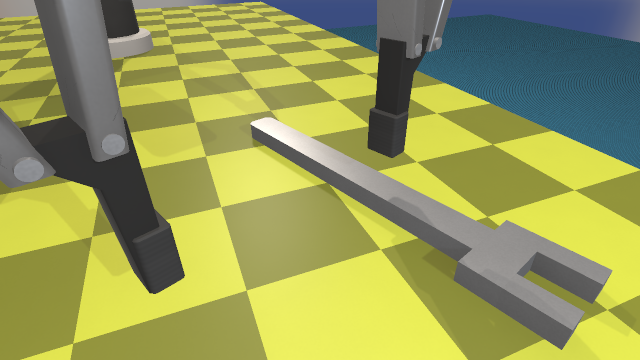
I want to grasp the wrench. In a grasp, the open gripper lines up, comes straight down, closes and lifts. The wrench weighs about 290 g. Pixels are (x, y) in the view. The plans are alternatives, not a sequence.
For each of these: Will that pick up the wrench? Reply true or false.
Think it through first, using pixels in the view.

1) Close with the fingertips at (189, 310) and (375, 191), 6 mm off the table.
Way in: a finger hits the wrench at (377, 173).
Answer: false

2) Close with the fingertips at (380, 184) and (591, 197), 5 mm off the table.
Way in: a finger hits the wrench at (362, 182).
Answer: false

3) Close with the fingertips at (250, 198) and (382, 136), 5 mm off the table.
Way in: clear.
The fingers overlap it by 5 mm from their tips.
Width at the pads: 16 mm
Once gripped, the pads press on it head-on.
Weight: about 290 g
Center of mass: (381, 193), 42 mm horizontally from the middle of where it's gripped
The pads can hold that.
Answer: true

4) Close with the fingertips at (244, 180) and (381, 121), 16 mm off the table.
Way in: clear.
Between the pads: nothing. They close 6 mm short of it.
Answer: false
